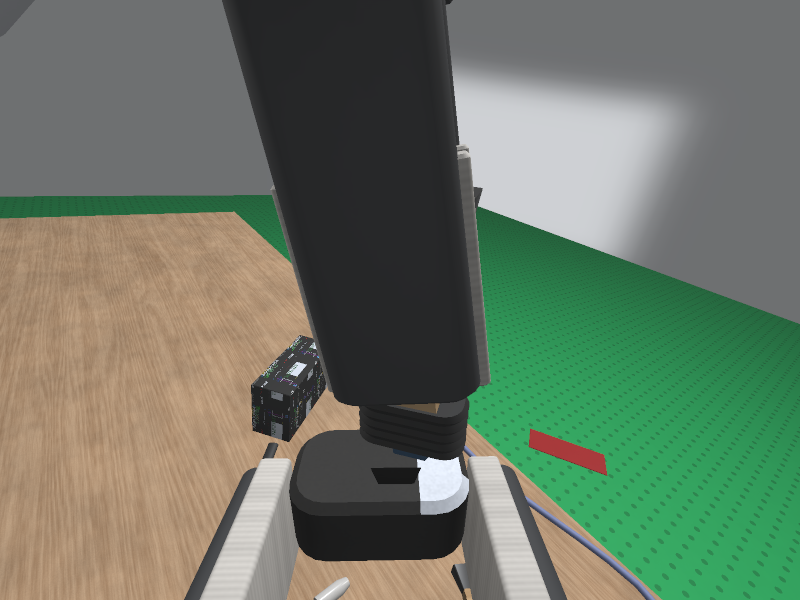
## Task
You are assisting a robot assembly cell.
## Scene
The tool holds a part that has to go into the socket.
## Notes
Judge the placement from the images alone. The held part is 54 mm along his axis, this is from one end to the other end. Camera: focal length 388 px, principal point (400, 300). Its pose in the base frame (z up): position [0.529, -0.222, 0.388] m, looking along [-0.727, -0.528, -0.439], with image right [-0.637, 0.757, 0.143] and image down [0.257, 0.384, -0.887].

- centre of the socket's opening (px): (396, 476)
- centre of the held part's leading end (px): (411, 450)
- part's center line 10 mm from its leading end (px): (412, 413)
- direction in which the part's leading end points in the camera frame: [-0.01, 0.91, 0.42]
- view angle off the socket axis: 41 degrees
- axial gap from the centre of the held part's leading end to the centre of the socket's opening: 6 mm
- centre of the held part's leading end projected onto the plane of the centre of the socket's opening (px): (410, 470)
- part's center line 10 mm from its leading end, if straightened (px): (412, 413)

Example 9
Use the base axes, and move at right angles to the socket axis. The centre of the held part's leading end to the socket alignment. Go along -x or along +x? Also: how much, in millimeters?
3 mm +x

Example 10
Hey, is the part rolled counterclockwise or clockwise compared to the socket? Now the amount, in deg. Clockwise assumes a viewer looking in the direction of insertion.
19 degrees clockwise

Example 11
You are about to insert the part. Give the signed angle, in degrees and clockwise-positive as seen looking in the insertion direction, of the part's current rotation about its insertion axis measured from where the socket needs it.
+19°

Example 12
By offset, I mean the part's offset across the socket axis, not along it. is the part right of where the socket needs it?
yes

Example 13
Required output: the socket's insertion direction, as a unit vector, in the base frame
[-0.06, 0.12, -0.99]

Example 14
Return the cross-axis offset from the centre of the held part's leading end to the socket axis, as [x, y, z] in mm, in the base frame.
[3.2, -1.5, -0.4]

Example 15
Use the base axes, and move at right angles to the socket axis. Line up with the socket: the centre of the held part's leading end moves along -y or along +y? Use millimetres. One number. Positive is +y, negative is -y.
-2

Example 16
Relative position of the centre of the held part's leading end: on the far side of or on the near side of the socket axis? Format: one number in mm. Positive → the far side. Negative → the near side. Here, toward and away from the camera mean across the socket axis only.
2
